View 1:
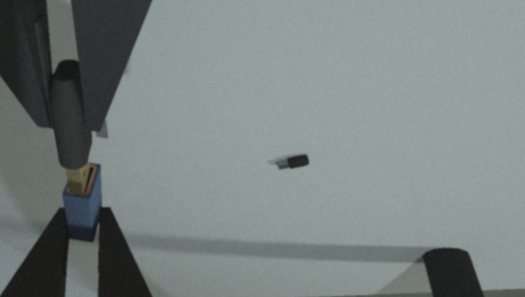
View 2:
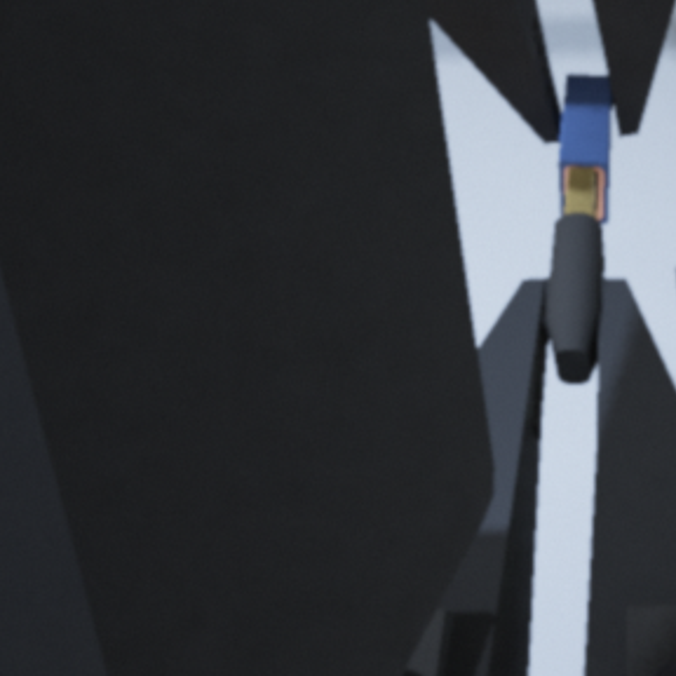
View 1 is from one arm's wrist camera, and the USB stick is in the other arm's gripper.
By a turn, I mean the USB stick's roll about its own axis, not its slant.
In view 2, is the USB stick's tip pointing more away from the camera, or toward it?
Away
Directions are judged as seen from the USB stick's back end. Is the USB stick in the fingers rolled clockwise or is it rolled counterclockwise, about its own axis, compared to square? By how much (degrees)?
0°
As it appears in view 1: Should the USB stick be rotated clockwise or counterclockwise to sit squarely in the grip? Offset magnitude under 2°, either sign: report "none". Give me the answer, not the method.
none
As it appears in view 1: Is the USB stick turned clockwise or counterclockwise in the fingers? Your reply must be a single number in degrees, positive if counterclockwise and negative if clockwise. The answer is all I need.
0
